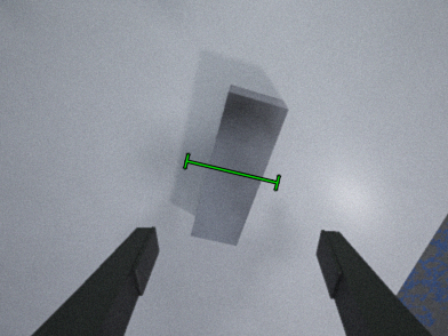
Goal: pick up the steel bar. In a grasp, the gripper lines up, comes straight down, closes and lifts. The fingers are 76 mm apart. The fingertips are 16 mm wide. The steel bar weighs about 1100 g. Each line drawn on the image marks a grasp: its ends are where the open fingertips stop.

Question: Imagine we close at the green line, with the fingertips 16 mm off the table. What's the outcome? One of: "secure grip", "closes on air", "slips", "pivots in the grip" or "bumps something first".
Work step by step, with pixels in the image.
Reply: Open fingertips: (186, 161) and (277, 182)
Way in: clear.
The fingers overlap it by 9 mm from their tips.
Width at the pads: 42 mm
Once gripped, the pads press on it head-on.
Weight: about 1100 g
Center of mass: (233, 172), 2 mm horizontally from the middle of where it's gripped
The pads can hold that.
Answer: secure grip
